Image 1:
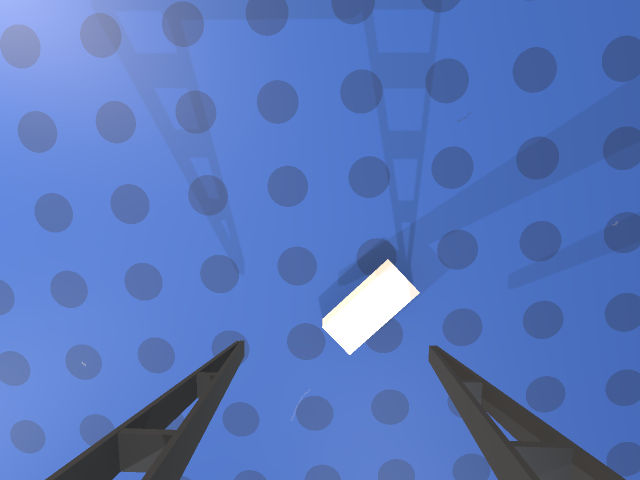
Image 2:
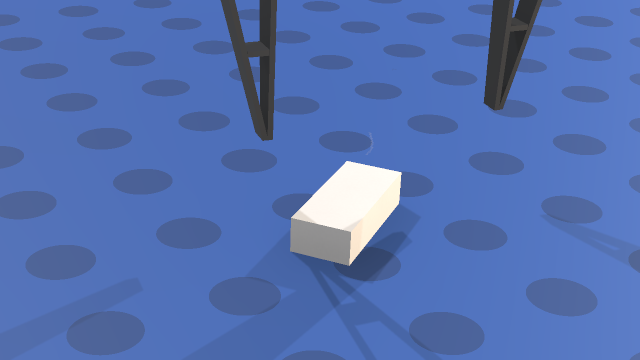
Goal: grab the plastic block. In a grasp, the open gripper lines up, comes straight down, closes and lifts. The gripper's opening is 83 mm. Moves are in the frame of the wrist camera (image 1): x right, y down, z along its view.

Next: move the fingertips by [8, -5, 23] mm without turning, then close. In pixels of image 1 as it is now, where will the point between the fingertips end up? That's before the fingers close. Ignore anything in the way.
[349, 325]

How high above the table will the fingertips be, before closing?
8 mm

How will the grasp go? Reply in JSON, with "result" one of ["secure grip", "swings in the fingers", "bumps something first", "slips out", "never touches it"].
{"result": "secure grip"}

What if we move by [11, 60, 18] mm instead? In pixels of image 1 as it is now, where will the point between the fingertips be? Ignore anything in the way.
[355, 456]

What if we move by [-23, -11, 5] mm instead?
[285, 324]

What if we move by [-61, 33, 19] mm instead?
[214, 401]
